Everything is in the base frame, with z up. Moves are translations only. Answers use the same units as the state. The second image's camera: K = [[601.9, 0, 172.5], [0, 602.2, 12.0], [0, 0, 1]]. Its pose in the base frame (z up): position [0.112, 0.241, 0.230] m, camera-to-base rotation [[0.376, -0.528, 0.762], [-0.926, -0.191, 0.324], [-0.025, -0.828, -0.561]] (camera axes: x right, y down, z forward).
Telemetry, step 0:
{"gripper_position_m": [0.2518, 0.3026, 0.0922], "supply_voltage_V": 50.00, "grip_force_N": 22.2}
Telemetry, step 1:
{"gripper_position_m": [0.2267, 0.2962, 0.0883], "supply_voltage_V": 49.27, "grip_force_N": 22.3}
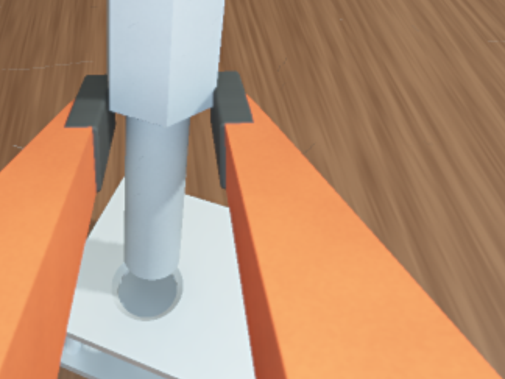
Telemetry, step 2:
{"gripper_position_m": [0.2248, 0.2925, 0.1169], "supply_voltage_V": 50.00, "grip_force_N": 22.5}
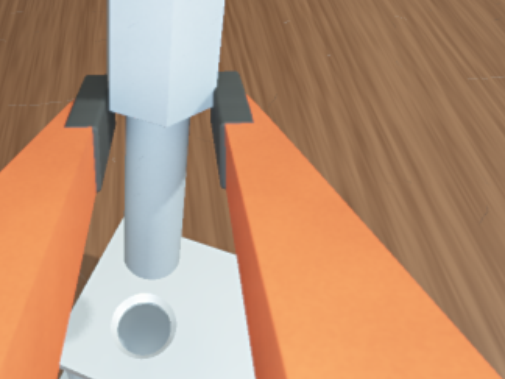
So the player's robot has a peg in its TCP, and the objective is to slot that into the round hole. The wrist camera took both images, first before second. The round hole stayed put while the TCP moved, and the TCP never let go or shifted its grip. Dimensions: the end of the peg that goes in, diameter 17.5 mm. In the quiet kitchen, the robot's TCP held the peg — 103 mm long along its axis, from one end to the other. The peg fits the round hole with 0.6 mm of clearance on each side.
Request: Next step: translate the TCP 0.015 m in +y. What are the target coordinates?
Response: [0.2248, 0.3075, 0.1169]

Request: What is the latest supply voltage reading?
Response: 50.00 V
